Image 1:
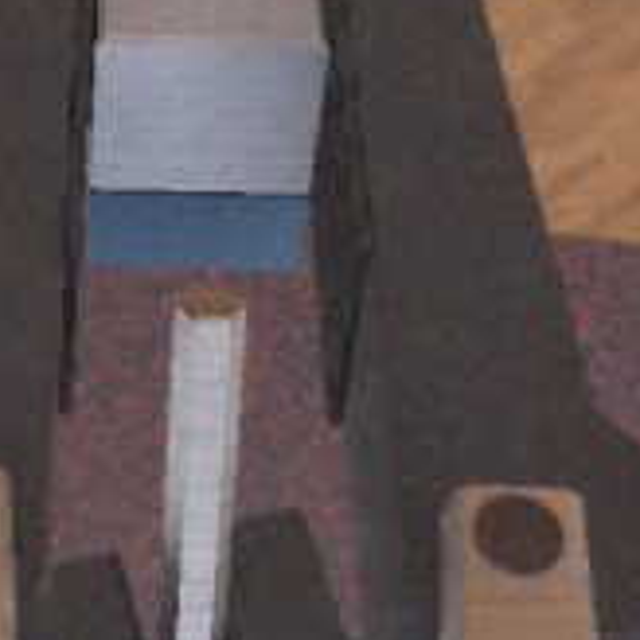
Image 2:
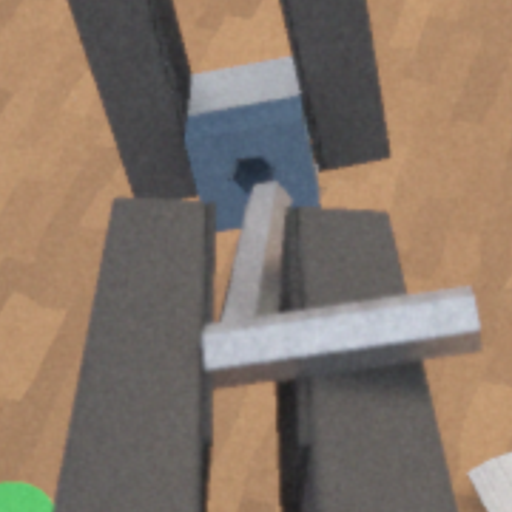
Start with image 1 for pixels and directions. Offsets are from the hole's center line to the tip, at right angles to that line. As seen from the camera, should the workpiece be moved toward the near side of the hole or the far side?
far

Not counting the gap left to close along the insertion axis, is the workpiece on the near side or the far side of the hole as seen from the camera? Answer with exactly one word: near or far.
near

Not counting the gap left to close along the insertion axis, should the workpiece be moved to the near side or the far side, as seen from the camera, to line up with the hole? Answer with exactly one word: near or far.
far

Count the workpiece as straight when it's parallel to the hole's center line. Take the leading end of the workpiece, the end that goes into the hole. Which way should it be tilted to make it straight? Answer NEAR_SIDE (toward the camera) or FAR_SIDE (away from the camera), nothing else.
NEAR_SIDE

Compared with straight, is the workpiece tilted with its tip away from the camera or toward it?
It's tilted with its tip away from the camera.

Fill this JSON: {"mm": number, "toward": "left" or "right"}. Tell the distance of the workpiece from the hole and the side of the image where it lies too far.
{"mm": 2.7, "toward": "right"}

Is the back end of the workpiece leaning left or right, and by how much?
Right, 2°

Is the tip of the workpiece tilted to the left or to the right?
The tip is tilted to the left.

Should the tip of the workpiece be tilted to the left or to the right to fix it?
The tip should be tilted to the right.
